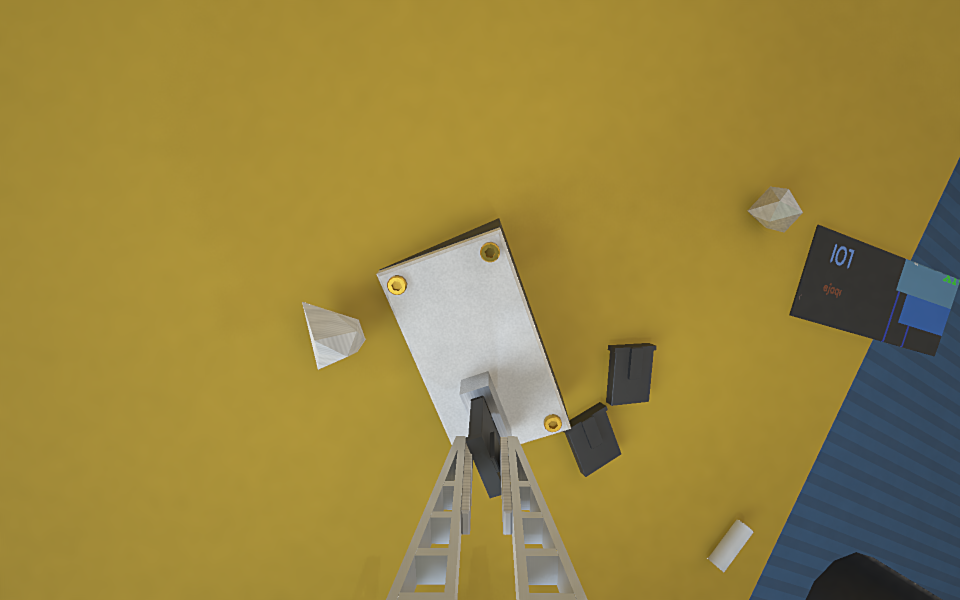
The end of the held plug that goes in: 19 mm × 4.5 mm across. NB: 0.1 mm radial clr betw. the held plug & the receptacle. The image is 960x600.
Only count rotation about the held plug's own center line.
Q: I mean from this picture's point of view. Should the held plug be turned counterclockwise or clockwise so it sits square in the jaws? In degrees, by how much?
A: 20 degrees clockwise
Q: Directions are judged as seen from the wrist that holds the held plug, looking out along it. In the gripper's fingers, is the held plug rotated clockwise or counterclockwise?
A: counterclockwise
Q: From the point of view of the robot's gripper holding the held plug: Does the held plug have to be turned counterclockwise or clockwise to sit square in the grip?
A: clockwise
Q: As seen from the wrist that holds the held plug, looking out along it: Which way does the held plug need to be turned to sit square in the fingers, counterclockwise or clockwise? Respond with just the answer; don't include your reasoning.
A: clockwise
